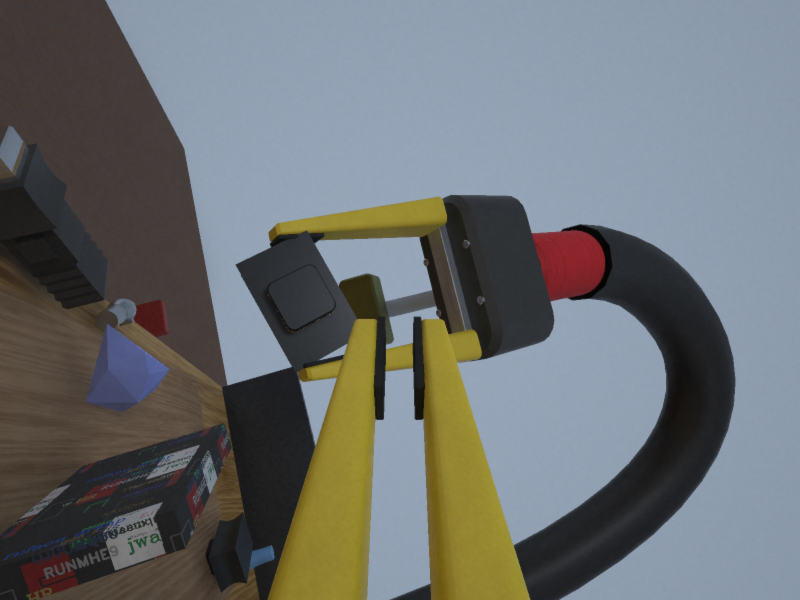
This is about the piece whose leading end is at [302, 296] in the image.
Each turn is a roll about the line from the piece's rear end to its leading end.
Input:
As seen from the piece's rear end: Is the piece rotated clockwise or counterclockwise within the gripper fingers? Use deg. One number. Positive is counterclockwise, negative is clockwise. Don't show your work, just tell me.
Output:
-17
